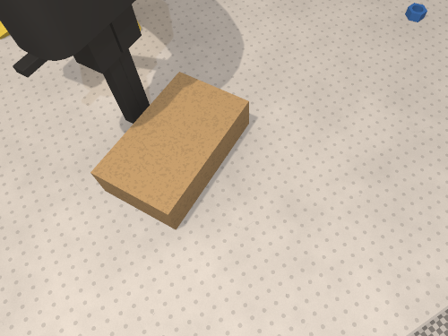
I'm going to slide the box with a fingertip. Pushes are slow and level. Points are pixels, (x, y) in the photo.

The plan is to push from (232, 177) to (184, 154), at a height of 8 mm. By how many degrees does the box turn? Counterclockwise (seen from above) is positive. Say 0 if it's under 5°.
0
